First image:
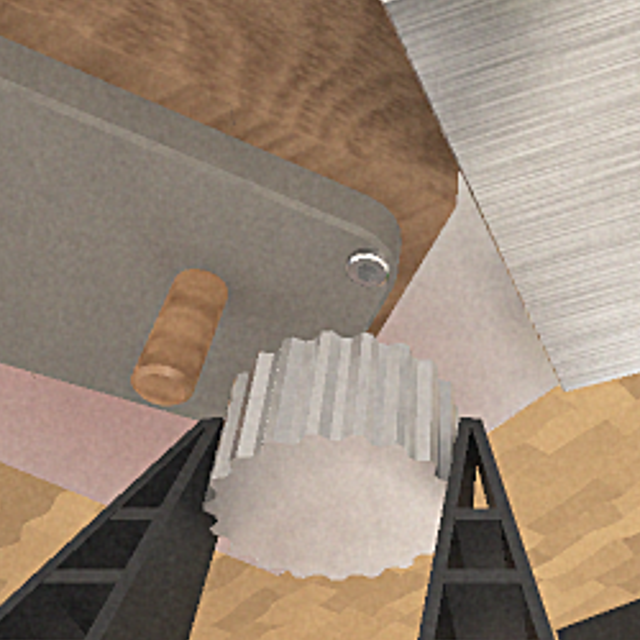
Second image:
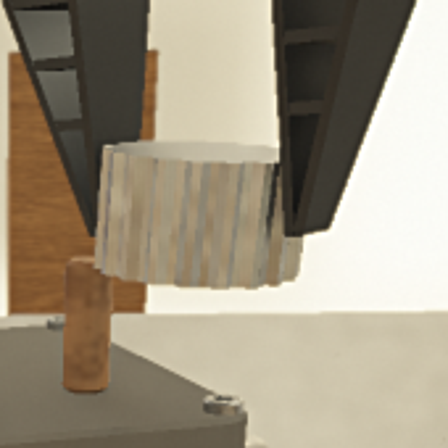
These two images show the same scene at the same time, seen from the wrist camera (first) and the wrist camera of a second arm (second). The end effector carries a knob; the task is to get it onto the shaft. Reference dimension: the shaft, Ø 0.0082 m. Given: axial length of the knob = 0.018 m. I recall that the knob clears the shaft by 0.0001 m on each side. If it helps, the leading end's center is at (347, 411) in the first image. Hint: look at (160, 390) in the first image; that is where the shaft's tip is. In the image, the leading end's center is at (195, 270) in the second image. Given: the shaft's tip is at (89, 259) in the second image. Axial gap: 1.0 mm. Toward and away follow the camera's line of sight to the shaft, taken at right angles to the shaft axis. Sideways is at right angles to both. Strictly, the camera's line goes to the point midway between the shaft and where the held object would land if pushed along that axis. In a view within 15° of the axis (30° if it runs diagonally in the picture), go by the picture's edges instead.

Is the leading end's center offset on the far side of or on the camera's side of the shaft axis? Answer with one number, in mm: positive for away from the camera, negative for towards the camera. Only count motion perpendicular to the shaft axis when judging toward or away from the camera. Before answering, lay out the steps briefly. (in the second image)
The second image: leading end at (195, 270), shaft at (89, 259)
The first image: leading end at (347, 411), shaft at (160, 390)
Let g be the gap along the axis, d the offset away from the second image's camera, and s the offset to the right in the second image
s ≈ 17.4 mm
In the second image it looks -1.7 mm out along the axis: 0.99 g + 0.14 d - 0.01 s = -1.7
In the first image it looks 24.0 mm across the axis (right is positive): -0.91 d + 0.41 s = 24.0
Solving: g = 1.1 mm, d = -18.5 mm
=> -18.5

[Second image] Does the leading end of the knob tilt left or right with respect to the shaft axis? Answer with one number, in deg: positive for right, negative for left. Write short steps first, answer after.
Leading end at (195, 270)
10 mm back along its center line: (202, 204)
If it were straight, that would be at (199, 204)
The difference has a component of 2.7 px right
At about 6.56 px/mm, that's 2.7 / 6.56 = 0.4 mm
Its back end leans asin(0.4 / 10) = 2° that way, so its leading end points left
=> -2

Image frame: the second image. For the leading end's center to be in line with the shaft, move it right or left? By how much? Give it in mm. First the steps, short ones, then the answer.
Leading end at (195, 270), shaft at (89, 259)
Gap along the axis ≈ 1.0 mm
Pushed straight on, it lands at (195, 276)
Its miss has a component of 106.2 px right
Scale that way ≈ 6.1 px/mm
Offset = 106.2 / 6.1 = 17.4 mm
=> left, 17.4 mm
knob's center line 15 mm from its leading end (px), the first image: (338, 496)
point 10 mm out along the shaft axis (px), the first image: (138, 445)
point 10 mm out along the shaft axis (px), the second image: (91, 198)
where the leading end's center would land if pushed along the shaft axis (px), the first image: (348, 406)

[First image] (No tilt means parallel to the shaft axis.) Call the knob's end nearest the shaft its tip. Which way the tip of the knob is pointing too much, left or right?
It points too much to the left.
